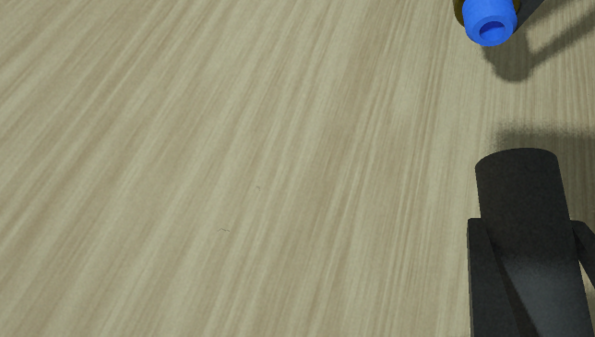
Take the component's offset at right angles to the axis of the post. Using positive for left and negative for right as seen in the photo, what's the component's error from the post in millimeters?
+1.5 mm

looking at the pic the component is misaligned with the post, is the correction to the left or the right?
to the right

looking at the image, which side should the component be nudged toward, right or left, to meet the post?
right

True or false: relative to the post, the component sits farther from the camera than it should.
True

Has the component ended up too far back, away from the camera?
Yes

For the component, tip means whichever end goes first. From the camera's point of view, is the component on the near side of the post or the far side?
The far side.

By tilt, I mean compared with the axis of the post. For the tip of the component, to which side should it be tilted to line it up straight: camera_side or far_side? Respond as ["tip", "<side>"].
["tip", "far_side"]

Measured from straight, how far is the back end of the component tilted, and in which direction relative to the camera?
11°, away from the camera

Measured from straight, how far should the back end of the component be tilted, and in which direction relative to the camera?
11°, toward the camera

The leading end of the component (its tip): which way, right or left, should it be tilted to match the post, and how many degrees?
Left, 2°
